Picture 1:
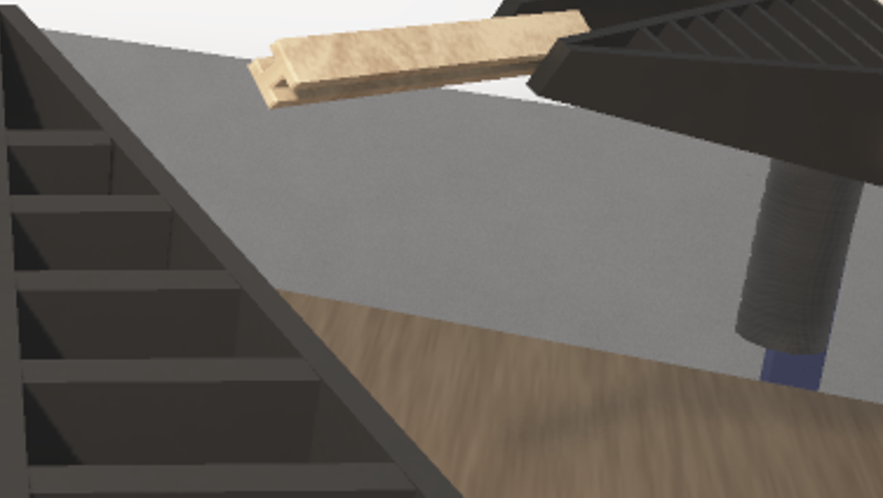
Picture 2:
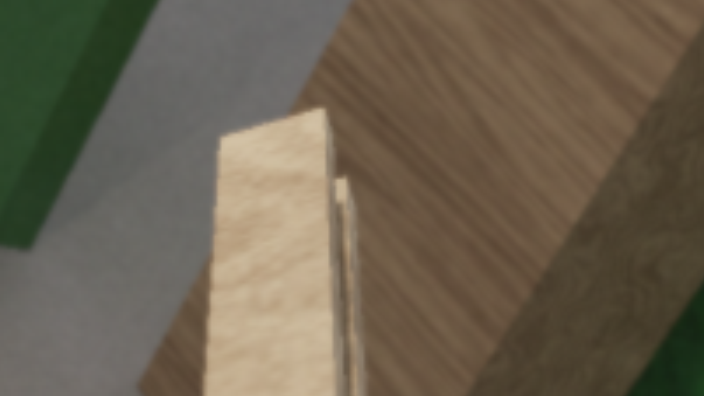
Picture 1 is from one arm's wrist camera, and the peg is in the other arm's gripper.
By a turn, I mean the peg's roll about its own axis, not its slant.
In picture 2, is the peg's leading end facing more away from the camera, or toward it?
Away

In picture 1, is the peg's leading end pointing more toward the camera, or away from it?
Toward

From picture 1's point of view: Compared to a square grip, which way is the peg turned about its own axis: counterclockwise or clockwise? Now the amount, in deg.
Clockwise, 17°
